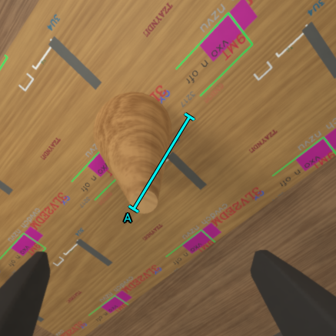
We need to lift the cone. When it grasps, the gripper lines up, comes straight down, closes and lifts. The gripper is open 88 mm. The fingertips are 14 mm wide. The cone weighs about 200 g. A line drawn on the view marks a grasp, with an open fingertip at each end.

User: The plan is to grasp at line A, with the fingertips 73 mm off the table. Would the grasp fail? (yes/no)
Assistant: yes
